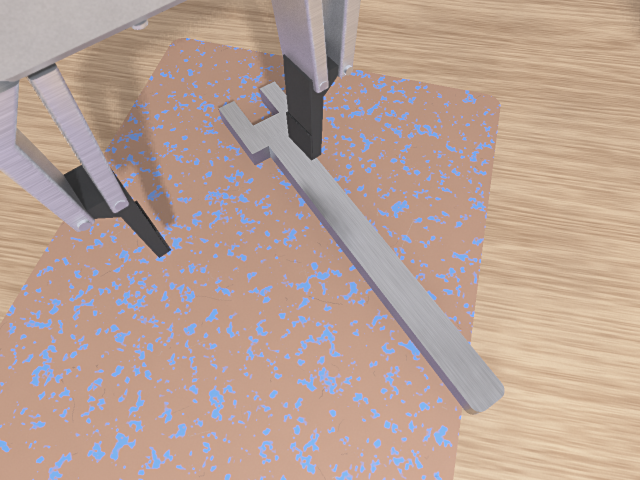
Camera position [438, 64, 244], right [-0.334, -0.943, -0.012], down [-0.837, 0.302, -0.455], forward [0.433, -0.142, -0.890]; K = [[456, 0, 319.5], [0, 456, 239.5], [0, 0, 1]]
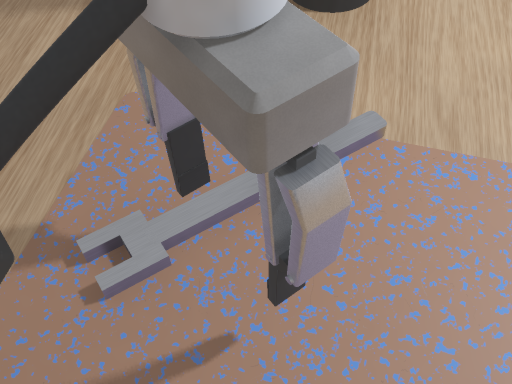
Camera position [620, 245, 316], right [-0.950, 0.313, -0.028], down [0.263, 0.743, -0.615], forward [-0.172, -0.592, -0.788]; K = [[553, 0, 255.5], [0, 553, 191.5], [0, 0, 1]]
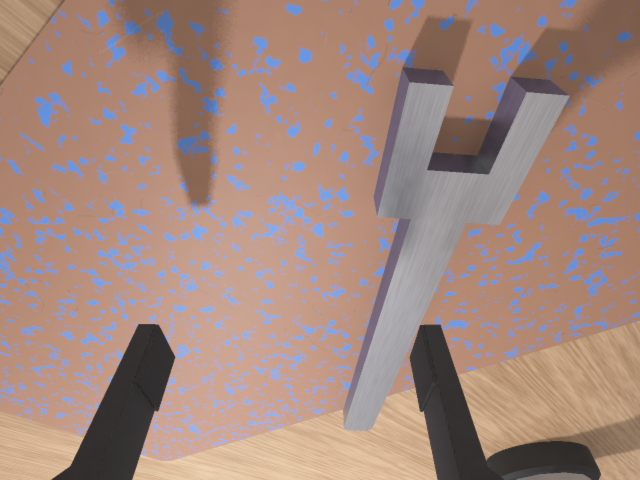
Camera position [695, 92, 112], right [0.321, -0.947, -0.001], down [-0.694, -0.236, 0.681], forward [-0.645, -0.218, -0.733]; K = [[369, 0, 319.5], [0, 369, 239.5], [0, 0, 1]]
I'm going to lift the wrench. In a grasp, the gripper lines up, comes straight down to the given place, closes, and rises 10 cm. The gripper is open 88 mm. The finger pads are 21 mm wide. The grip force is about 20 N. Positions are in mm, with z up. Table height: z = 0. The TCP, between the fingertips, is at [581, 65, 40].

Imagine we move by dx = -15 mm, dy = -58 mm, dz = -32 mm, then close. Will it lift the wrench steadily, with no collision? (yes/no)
yes

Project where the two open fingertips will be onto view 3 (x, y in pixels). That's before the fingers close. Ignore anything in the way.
[311, 319] and [493, 320]

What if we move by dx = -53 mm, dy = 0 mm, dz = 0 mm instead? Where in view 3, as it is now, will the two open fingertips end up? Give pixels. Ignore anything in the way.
[161, 402] and [356, 402]

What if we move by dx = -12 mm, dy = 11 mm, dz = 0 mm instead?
[136, 353] and [372, 353]

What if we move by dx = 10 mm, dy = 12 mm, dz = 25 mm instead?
[97, 393] and [408, 394]

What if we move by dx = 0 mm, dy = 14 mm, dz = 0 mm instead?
[125, 334] and [377, 334]
